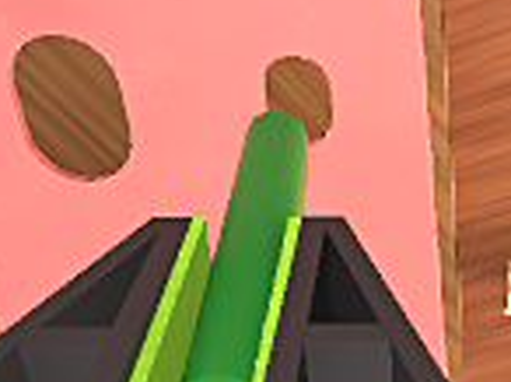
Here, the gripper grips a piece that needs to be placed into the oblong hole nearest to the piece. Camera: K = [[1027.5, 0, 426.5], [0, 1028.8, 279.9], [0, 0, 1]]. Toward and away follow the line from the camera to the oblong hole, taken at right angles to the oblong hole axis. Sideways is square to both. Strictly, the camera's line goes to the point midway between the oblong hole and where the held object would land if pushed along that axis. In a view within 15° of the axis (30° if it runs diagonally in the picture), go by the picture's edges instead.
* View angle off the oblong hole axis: 25 degrees
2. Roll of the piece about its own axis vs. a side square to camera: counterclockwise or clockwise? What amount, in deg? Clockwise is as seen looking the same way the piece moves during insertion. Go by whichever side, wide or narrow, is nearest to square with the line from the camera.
Counterclockwise, 15 degrees
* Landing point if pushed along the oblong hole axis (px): x=298, y=106
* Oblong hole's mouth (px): x=297, y=102
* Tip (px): x=278, y=152
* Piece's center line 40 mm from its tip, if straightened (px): x=197, y=338
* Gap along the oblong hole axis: 14.6 mm
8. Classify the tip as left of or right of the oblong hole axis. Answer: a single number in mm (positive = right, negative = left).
0.3
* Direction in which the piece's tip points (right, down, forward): [-0.03, -0.55, 0.83]
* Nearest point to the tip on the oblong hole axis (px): x=277, y=147
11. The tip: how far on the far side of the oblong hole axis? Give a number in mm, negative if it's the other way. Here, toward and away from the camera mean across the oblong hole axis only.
0.5
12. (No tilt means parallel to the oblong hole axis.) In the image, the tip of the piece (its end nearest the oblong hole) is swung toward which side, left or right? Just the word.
left
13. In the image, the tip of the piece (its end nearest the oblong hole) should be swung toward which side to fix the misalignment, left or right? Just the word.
right
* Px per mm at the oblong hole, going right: 7.4
